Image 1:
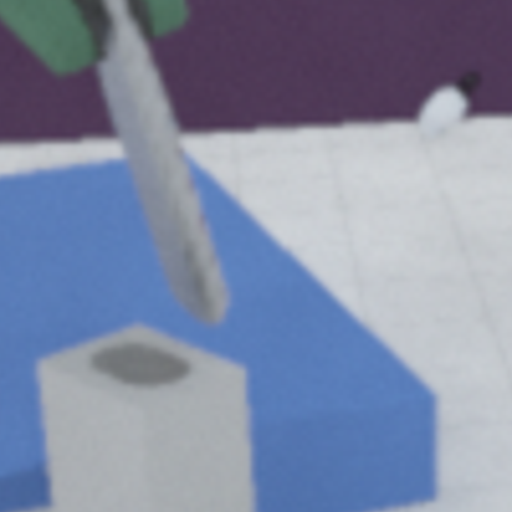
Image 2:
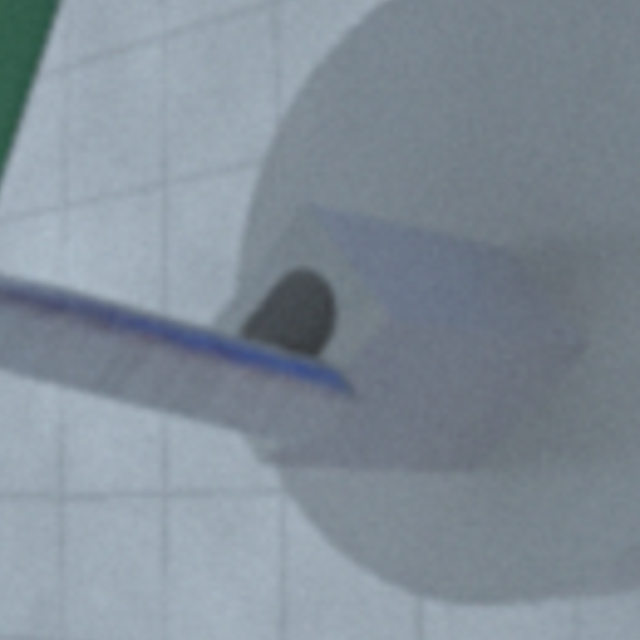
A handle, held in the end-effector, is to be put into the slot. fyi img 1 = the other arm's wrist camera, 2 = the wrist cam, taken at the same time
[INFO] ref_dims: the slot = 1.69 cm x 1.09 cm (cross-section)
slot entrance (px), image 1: (140, 364)
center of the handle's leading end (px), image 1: (206, 315)
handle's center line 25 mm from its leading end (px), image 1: (161, 175)
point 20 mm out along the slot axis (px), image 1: (128, 230)
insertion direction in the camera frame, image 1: [0.05, 0.92, 0.39]
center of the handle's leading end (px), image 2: (340, 412)
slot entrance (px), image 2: (284, 334)
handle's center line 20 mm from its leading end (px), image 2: (180, 369)
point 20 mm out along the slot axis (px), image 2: (157, 318)
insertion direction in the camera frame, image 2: [0.76, 0.10, 0.64]
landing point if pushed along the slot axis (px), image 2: (356, 413)
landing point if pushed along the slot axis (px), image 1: (207, 332)
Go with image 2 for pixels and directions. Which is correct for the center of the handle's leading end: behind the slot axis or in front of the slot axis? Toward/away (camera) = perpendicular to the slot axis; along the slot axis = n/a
in front
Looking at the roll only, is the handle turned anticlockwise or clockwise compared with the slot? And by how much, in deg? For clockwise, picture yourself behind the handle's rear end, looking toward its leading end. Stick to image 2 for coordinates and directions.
1° clockwise
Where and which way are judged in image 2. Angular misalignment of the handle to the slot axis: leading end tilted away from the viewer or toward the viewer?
toward
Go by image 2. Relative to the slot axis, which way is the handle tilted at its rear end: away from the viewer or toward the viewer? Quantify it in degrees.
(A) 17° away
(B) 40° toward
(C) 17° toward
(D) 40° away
A
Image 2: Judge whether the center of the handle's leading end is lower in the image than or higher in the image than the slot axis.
lower
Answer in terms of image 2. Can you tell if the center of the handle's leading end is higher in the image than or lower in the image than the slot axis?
lower
